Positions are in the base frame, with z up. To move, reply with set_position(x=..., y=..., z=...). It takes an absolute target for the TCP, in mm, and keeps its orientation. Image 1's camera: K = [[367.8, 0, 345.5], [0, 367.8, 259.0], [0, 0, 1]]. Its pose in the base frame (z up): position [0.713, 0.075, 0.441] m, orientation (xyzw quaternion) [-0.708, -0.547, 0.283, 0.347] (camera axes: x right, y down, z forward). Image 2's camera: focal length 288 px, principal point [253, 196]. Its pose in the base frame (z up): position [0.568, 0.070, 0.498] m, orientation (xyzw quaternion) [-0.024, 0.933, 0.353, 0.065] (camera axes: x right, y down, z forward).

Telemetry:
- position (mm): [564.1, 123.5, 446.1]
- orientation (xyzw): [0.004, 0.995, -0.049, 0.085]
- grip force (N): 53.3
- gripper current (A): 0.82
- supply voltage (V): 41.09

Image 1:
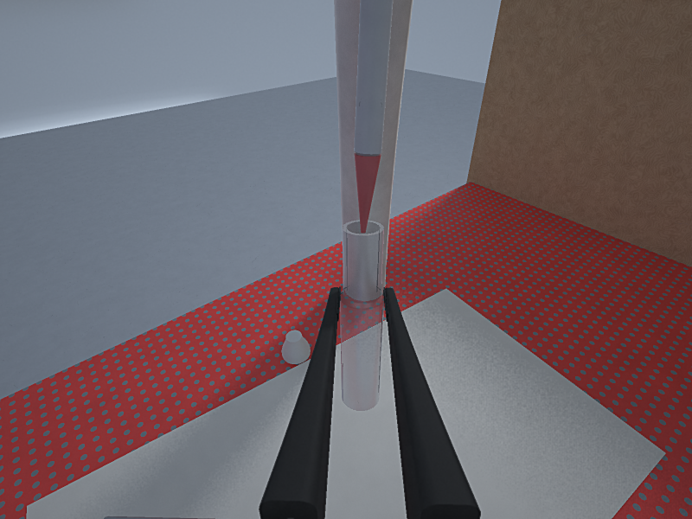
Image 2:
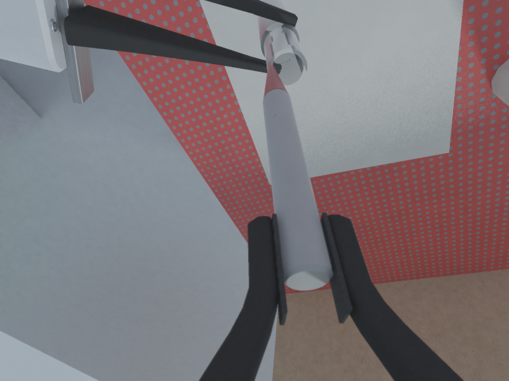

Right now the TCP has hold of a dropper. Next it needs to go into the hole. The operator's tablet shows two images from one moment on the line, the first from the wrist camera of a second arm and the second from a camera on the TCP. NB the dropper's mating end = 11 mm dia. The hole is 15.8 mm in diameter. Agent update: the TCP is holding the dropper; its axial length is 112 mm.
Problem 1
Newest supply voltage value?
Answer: 41.09 V
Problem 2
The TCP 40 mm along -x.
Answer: set_position(x=524.1, y=123.5, z=446.1)
